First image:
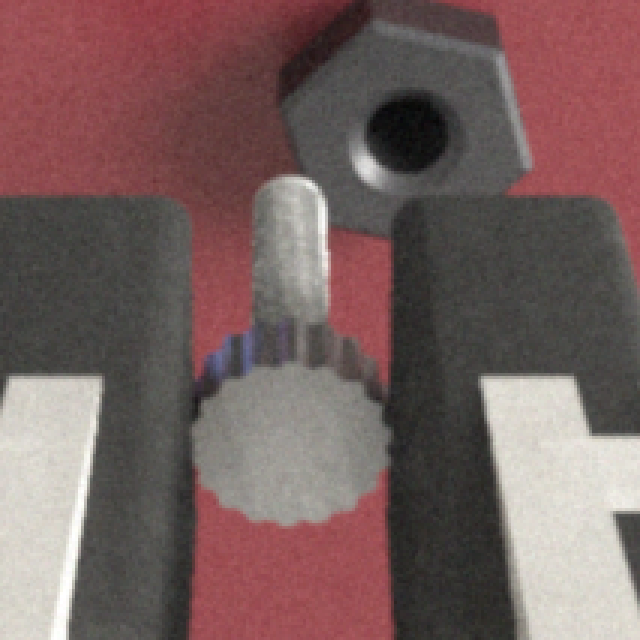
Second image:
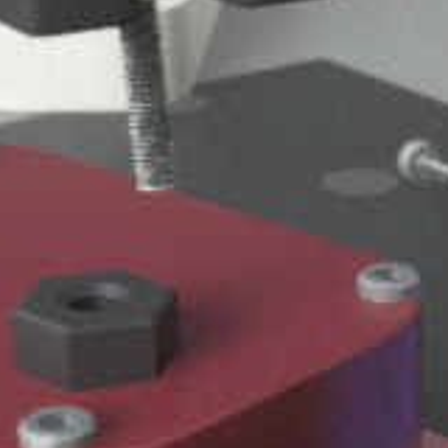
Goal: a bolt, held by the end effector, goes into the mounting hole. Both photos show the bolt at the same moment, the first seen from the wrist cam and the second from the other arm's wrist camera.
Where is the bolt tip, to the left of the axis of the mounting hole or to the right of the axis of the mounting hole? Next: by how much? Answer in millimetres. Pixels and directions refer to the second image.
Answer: 4.9 mm right
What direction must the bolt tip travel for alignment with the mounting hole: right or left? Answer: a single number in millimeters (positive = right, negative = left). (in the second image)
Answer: -4.9
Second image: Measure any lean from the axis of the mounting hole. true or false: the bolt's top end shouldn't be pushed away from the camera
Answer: true
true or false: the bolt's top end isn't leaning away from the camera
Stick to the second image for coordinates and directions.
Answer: false
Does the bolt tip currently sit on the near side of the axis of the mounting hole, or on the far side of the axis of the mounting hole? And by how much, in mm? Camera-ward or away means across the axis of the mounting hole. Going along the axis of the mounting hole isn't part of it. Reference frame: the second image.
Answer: 2.0 mm to the far side
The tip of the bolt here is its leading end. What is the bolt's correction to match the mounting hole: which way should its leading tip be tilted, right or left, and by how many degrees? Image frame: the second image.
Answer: Left, 2.8 degrees
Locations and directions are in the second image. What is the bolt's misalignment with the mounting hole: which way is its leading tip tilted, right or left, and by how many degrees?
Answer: Right, 2.8 degrees
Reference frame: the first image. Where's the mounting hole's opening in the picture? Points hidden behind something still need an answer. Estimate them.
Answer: (406, 142)
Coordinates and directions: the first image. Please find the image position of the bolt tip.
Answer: (288, 205)
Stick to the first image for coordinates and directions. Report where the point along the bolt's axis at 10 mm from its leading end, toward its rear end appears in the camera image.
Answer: (289, 341)
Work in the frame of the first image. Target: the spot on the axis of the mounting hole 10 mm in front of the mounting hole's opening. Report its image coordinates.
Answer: (418, 239)
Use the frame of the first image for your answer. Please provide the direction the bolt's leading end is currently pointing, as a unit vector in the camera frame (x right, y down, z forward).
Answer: [0.00, -0.49, 0.87]
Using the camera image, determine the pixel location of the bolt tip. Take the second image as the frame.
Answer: (157, 186)
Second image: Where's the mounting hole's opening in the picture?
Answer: (94, 297)
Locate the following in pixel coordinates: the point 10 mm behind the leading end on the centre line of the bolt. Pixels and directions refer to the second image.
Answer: (141, 46)
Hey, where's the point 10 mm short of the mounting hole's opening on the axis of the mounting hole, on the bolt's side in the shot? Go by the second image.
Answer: (83, 164)
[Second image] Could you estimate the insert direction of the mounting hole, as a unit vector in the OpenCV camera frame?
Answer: [-0.05, 0.89, 0.45]
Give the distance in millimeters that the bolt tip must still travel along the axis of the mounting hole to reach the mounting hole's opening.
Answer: 7.5 mm
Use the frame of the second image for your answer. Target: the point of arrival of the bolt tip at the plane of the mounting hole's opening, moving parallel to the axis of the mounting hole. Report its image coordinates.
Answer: (163, 283)
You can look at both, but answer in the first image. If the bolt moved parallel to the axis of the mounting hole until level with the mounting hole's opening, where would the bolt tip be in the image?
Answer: (289, 134)
